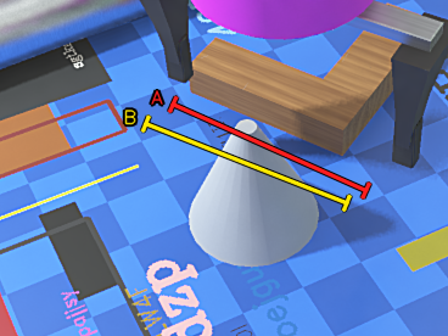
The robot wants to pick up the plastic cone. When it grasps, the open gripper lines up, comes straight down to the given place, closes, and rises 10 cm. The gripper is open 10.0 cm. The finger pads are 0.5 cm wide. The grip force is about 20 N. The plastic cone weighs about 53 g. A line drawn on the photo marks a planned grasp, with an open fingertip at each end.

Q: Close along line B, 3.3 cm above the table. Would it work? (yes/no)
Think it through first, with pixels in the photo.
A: Open fingertips: (145, 123) and (346, 203)
Way in: clear.
The fingers overlap it by 2.3 cm from their tips.
Width at the pads: 2.8 cm
Once gripped, the pads press on it about 25° from head-on.
Weight: about 53 g
Center of mass: (251, 191), 0.0 cm horizontally from the middle of where it's gripped
The pads can hold that.
Answer: yes
